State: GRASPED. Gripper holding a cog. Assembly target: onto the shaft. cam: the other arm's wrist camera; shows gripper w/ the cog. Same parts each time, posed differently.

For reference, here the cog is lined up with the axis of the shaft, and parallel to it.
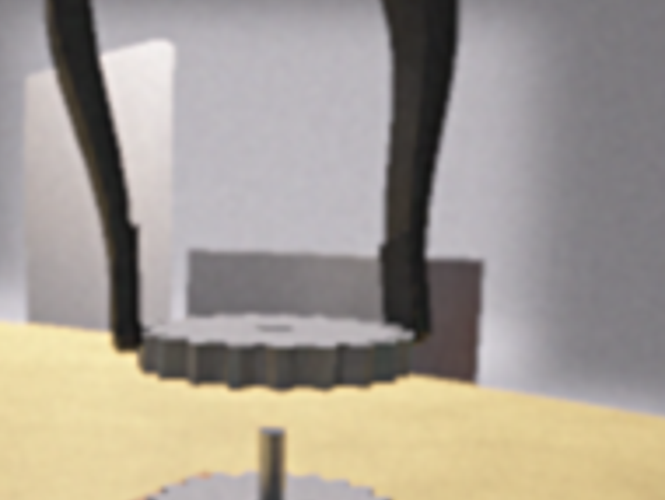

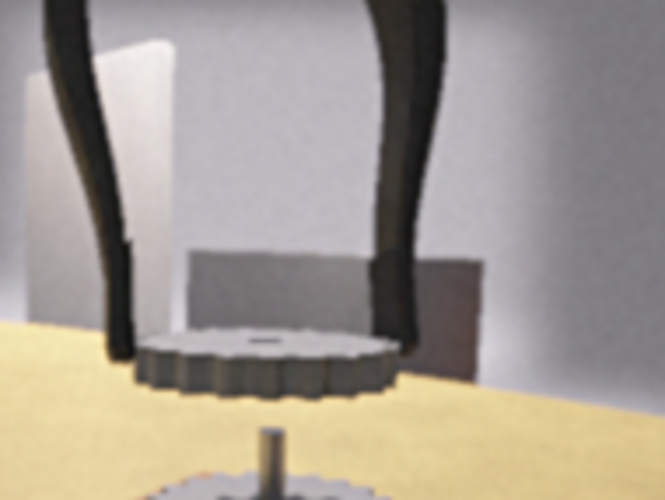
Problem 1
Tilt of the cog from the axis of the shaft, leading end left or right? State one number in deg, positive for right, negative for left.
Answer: -0.1
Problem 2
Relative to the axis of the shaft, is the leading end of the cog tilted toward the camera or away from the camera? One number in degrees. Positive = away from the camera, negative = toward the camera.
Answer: -1.4
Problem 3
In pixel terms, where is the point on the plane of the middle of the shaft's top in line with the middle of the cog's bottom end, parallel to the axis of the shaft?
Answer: [263, 425]

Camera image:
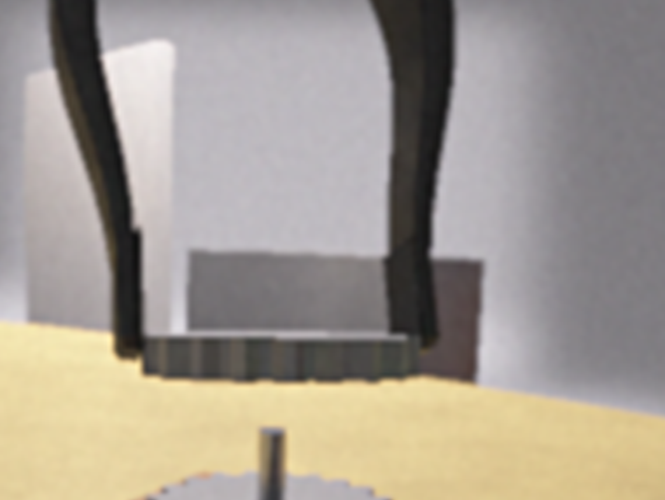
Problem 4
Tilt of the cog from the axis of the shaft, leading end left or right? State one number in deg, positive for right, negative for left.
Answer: 0.8
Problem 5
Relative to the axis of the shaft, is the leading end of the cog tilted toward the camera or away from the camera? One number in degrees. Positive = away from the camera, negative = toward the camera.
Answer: -5.9
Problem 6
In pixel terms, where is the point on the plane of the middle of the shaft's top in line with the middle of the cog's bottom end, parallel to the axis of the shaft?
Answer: [278, 434]
